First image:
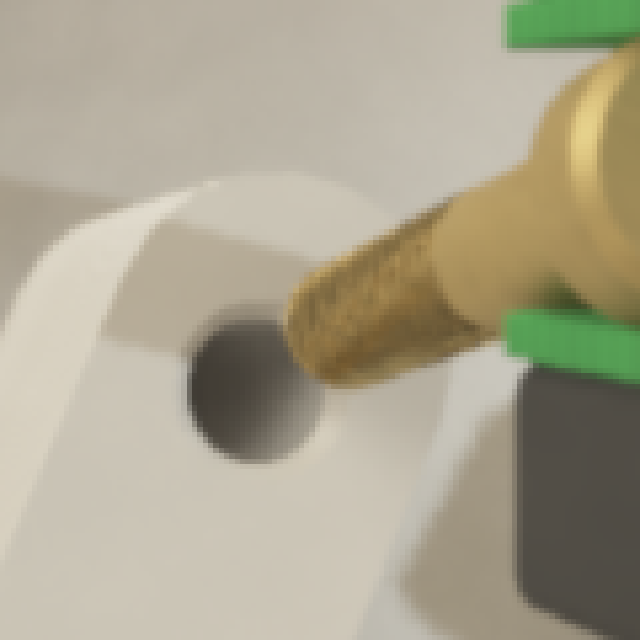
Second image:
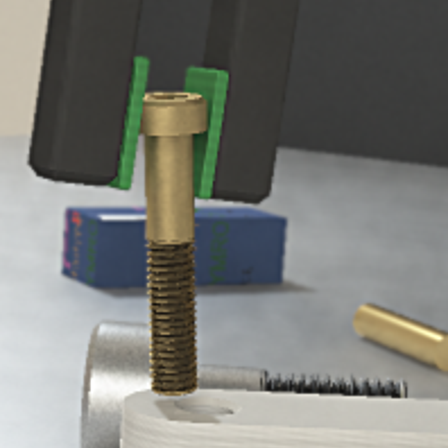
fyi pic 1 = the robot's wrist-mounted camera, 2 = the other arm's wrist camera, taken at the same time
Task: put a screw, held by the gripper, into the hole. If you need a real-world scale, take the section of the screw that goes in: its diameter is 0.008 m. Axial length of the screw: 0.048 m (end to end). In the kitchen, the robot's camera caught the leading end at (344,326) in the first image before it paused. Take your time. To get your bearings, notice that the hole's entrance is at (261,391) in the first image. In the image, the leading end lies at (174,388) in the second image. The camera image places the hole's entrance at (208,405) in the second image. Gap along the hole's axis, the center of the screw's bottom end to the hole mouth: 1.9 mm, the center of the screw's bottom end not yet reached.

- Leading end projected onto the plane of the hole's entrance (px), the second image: (173,400)
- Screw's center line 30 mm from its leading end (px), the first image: (543,241)
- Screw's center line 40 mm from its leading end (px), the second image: (168,146)

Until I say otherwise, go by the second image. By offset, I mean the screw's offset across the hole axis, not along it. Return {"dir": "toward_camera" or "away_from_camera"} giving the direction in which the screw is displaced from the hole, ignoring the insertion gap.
{"dir": "away_from_camera"}

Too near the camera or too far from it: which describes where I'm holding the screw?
Too far from it.
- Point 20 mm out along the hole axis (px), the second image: (216,284)
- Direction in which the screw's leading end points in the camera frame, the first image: [-0.18, 0.21, 0.96]
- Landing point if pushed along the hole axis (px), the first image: (333,327)

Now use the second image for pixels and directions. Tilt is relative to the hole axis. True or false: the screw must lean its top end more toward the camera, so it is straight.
False
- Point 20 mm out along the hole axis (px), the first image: (378,391)

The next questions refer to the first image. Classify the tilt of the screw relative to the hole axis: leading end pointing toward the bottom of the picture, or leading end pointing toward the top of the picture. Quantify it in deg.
Down, 6.4 degrees

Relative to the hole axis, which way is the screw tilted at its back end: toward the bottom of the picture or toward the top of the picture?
Up
